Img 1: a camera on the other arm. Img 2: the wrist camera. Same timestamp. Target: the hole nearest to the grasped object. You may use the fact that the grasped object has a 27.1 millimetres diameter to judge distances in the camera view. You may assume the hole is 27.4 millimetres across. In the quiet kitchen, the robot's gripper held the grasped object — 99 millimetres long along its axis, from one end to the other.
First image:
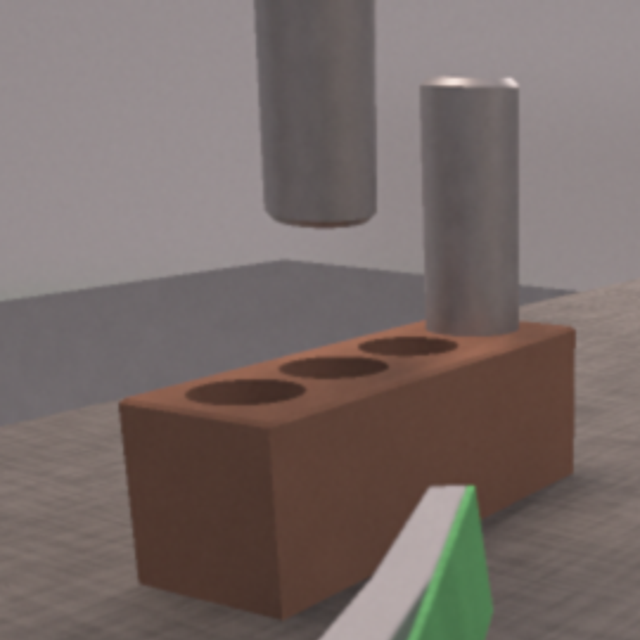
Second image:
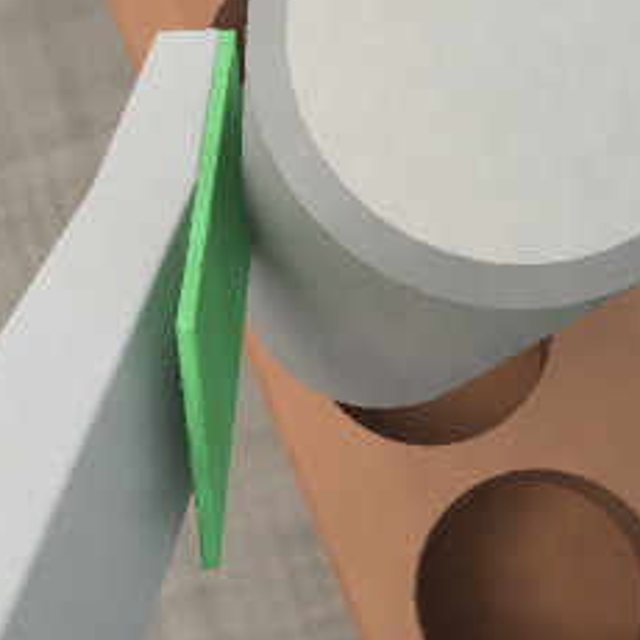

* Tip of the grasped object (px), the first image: [321, 218]
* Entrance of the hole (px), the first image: [333, 367]
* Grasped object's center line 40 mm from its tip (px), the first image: [316, 41]
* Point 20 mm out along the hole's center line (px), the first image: [329, 286]
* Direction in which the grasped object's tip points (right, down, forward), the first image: [-0.05, 0.90, 0.44]
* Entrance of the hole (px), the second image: [427, 322]
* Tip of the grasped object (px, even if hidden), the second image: [378, 267]
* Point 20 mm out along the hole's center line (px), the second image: [425, 299]
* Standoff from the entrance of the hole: 35.6 mm
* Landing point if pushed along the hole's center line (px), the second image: [388, 312]
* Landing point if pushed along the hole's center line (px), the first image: [329, 363]
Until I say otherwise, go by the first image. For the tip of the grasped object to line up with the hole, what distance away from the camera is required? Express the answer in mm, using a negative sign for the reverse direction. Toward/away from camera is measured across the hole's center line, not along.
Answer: -4.3
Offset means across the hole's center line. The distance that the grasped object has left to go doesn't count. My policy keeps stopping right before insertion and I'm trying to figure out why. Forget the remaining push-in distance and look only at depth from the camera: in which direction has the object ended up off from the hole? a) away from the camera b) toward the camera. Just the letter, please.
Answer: a
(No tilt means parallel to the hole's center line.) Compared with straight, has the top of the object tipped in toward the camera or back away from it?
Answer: It has tipped 5.7 degrees in toward the camera.
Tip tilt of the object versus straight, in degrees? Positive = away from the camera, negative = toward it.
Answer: +5.7°
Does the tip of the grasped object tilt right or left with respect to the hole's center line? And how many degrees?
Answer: Left, 1.4°
